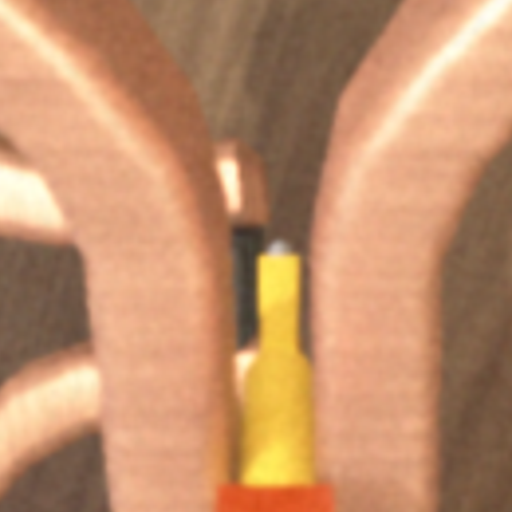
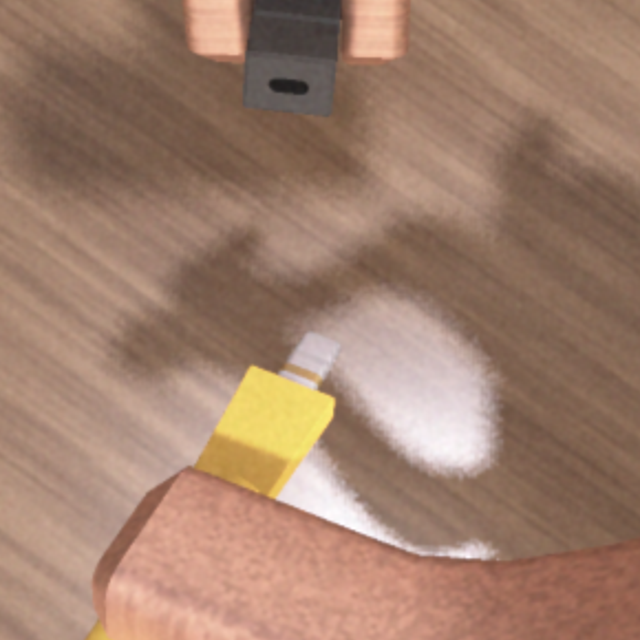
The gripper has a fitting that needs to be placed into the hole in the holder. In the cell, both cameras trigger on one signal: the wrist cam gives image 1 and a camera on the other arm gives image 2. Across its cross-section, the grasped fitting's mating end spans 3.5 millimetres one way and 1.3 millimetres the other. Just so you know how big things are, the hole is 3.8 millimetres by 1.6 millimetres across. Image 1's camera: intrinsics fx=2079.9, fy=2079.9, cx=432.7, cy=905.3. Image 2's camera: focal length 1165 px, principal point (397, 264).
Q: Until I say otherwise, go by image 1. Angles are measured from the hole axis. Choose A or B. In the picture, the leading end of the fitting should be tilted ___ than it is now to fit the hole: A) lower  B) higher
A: A
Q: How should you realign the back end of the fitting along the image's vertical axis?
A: Tilt it up
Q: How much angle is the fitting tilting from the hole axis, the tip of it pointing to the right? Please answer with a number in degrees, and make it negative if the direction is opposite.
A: -3
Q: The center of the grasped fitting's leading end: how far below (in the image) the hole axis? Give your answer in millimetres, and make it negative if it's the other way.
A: -5.1
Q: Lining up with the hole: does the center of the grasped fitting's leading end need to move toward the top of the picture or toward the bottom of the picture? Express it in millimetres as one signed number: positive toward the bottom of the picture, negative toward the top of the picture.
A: +5.1
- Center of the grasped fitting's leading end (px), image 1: (280, 264)
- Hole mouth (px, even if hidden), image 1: (202, 300)
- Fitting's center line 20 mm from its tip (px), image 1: (279, 416)
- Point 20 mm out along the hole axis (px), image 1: (171, 331)
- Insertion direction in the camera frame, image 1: [0.01, -0.38, 0.92]
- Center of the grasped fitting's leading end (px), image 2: (322, 341)
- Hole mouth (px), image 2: (288, 86)
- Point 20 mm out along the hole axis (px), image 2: (270, 217)
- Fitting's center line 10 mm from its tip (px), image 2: (269, 427)
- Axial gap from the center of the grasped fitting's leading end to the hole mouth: 25.3 mm
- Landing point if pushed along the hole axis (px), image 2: (335, 163)
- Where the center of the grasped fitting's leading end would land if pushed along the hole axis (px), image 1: (304, 234)
